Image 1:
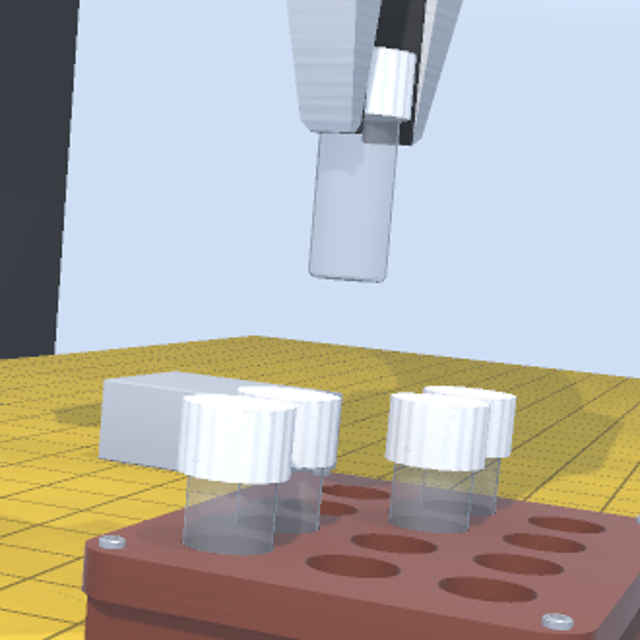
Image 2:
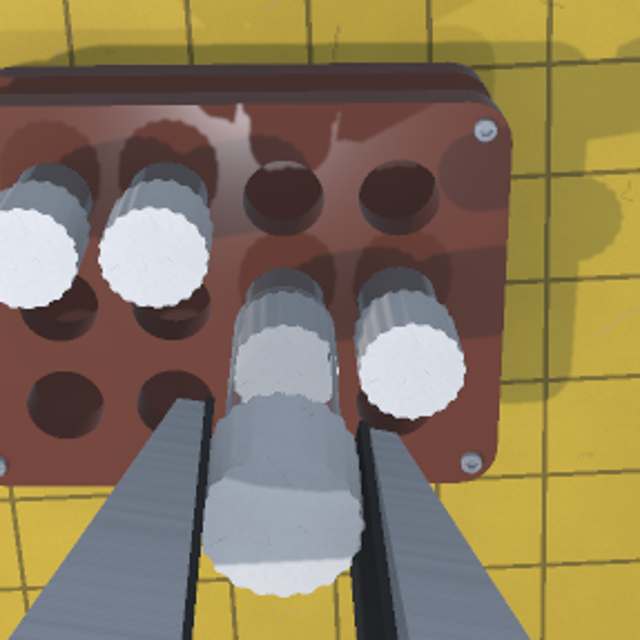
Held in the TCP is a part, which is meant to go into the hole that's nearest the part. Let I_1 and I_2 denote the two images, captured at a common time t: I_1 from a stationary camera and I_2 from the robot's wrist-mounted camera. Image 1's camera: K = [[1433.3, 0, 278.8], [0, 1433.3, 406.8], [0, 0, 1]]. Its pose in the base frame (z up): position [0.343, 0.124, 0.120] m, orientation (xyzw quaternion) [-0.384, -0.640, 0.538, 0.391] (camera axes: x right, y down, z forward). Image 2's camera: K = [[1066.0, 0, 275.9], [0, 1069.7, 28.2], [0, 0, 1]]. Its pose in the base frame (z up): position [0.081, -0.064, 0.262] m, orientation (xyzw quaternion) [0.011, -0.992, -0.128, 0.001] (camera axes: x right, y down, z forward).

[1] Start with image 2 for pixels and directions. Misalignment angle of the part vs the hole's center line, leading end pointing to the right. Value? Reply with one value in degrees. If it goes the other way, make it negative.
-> 1
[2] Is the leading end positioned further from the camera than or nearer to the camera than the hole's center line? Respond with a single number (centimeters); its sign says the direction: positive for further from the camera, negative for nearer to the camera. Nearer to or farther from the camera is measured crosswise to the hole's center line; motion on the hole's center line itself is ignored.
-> 0.15
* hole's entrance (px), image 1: [319, 507]
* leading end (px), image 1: [346, 279]
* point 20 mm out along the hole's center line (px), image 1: [328, 408]
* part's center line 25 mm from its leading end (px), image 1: [357, 151]
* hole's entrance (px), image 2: [283, 199]
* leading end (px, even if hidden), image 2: [284, 328]
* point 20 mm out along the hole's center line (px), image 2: [284, 244]
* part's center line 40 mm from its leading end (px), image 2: [281, 504]
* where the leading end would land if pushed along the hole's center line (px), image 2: [282, 205]
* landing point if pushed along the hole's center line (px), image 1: [325, 508]
